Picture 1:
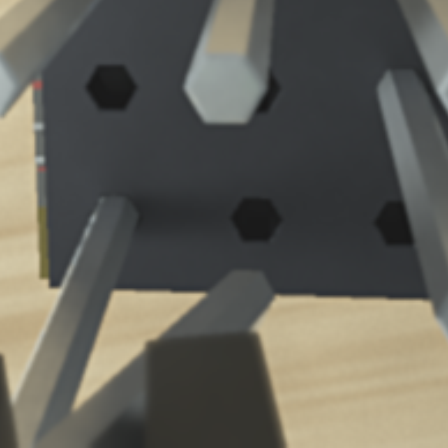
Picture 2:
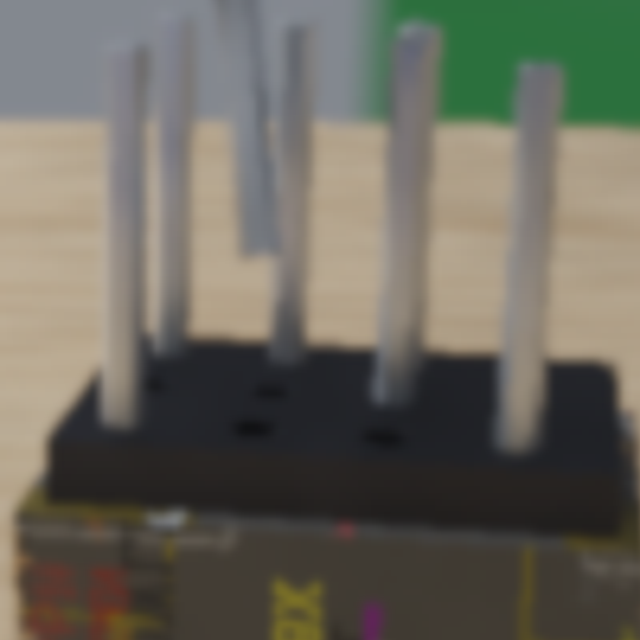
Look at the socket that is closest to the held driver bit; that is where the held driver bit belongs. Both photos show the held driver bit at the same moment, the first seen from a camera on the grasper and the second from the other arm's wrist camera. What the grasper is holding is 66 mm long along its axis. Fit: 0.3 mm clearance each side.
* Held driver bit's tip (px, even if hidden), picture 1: (248, 295)
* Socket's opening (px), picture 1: (256, 221)
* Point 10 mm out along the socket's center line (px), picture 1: (253, 254)
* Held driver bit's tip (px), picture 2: (260, 258)
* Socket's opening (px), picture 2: (253, 428)
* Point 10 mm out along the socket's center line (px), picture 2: (254, 365)
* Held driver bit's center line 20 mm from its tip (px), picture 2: (248, 128)
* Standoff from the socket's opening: 26.1 mm
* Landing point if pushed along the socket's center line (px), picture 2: (257, 421)
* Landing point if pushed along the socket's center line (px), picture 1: (256, 200)
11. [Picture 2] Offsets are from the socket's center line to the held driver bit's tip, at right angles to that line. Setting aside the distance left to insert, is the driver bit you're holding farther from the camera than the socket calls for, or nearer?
Farther
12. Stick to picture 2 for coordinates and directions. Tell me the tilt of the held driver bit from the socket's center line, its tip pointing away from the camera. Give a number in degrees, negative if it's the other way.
-18
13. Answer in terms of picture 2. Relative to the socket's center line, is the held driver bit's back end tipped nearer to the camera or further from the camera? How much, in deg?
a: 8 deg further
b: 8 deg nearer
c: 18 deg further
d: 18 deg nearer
c
